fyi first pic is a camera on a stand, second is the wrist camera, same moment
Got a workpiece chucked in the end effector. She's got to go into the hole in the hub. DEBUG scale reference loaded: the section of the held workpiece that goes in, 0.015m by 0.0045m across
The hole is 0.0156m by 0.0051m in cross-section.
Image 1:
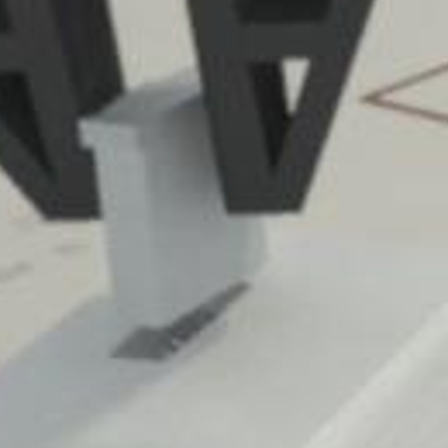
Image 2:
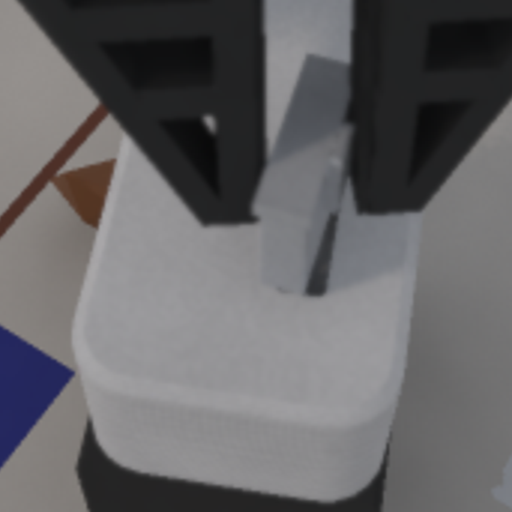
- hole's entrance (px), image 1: (181, 319)
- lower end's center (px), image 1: (194, 293)
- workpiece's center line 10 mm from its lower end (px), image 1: (180, 172)
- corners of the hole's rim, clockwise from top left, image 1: (103, 357), (197, 279), (255, 283), (164, 361)
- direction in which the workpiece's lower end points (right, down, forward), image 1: [0.05, 0.95, 0.30]
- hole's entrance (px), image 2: (310, 225)
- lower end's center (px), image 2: (302, 225)
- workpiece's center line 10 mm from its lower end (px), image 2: (305, 171)
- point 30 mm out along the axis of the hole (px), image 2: (326, 36)
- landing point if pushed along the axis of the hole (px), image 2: (301, 234)
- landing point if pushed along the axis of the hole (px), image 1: (196, 314)
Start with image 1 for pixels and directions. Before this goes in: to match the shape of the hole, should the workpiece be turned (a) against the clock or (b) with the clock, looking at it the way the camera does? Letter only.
a
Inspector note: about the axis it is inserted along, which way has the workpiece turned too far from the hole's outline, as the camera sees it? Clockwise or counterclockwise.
clockwise
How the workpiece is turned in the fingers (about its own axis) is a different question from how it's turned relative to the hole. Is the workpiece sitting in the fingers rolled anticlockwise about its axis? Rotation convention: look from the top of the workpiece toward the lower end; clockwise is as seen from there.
no
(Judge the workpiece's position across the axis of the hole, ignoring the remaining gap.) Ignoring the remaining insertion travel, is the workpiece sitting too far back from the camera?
Yes.
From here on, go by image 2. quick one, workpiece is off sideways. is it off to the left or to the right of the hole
to the left
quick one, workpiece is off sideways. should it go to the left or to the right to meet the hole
to the right
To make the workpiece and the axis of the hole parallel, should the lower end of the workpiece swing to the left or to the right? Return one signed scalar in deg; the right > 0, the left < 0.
0
